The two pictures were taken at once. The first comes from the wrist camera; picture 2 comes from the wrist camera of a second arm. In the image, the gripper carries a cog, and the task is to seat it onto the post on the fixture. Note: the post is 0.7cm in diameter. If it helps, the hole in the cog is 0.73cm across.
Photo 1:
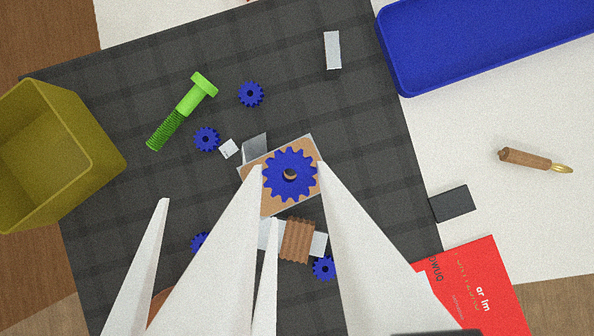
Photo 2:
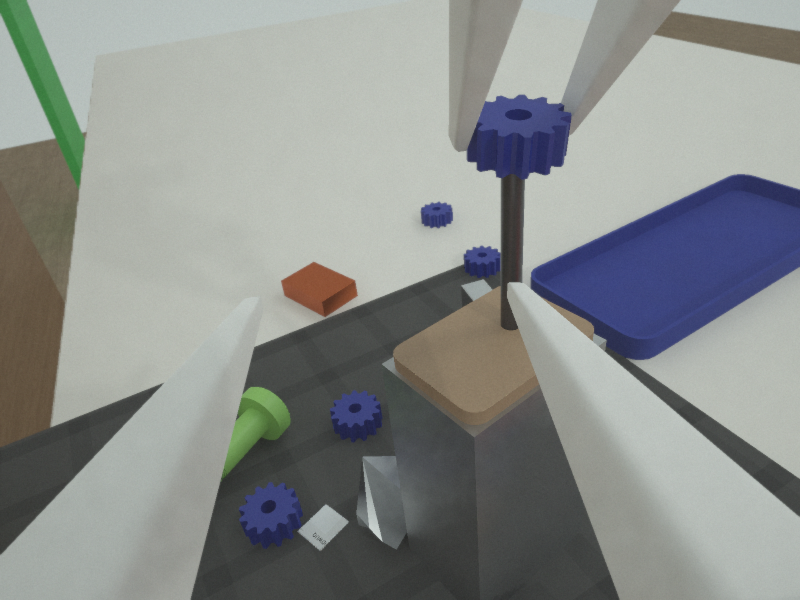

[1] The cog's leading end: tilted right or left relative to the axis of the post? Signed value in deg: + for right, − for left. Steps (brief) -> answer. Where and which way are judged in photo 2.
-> Leading end at (515, 154)
10 mm back along its center line: (517, 121)
If it were straight, that would be at (515, 119)
The difference has a component of 2.1 px right
At about 3.74 px/mm, that's 2.1 / 3.74 = 0.6 mm
Its rear end leans asin(0.6 / 10) = 3° that way, so its leading end points left
Answer: -3
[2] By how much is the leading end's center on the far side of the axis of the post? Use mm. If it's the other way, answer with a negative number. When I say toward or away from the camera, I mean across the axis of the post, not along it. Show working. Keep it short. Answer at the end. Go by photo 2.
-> Leading end at (515, 154), post at (513, 158)
Gap along the axis ≈ 1.7 mm
Pushed straight on, it lands at (515, 160)
Its miss has a component of 1.8 px towards the camera
Scale that way ≈ 1.36 px/mm
Offset = 1.8 / 1.36 = 1.3 mm
Answer: -1.3
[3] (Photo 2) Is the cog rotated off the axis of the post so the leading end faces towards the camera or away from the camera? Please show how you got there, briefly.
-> If it were straight, the cog would be seen about 68° from end-on
It's seen about 63° from end-on
Its rear end leans 68 - 63 = 5° towards the camera, so its leading end points away from the camera
Answer: away
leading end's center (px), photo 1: (290, 172)
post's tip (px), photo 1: (290, 169)
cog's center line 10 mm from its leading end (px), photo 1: (289, 175)
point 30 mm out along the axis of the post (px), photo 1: (286, 170)
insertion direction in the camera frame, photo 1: [0.05, 0.00, 1.00]
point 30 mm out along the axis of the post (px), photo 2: (514, 47)
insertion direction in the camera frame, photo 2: [0.10, 0.82, 0.57]
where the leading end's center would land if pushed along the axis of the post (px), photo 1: (290, 172)
